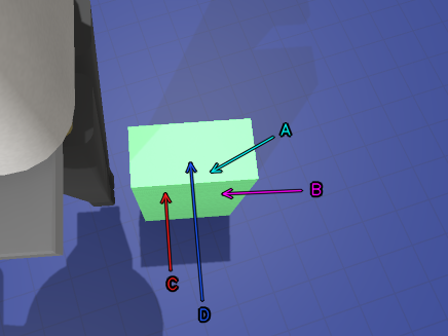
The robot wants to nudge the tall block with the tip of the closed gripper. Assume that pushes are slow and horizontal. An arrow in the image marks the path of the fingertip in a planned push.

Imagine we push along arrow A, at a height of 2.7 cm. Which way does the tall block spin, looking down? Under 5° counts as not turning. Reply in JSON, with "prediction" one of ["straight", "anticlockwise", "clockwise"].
{"prediction": "straight"}

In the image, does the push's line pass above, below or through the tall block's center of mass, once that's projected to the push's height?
Through it

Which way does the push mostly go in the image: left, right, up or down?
left

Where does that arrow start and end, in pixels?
From (273, 137) to (211, 171)
